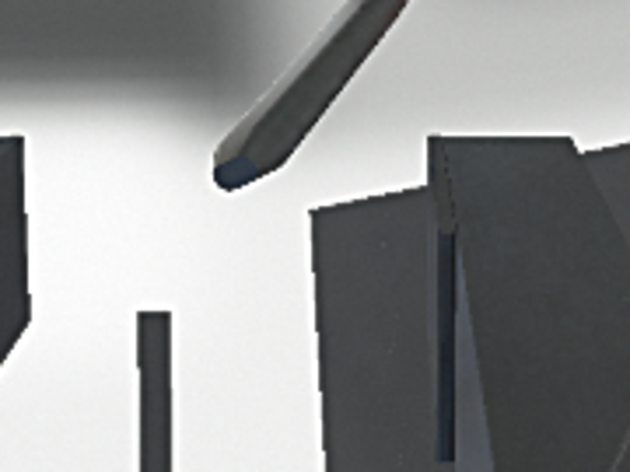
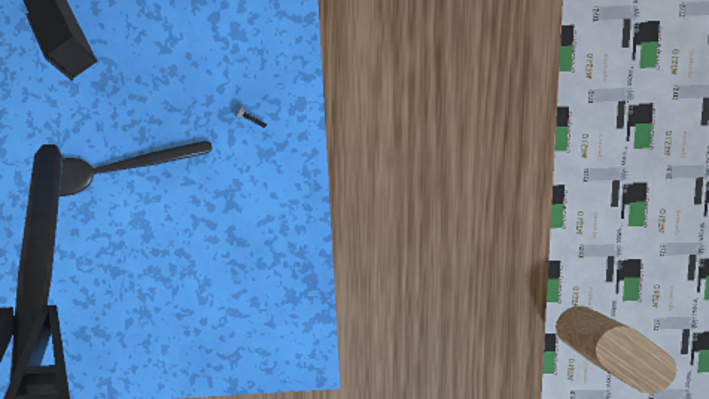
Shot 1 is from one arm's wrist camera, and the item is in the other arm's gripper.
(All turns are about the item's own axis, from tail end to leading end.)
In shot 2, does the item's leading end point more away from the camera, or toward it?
Away
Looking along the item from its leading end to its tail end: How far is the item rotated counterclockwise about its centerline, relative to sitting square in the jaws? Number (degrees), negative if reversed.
10.2
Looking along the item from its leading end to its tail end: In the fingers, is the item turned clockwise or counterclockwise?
Counterclockwise
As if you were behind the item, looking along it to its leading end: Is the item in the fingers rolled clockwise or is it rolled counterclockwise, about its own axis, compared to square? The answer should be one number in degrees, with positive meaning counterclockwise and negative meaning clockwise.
-10.2
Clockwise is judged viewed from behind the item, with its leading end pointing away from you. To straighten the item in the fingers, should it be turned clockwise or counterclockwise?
Counterclockwise
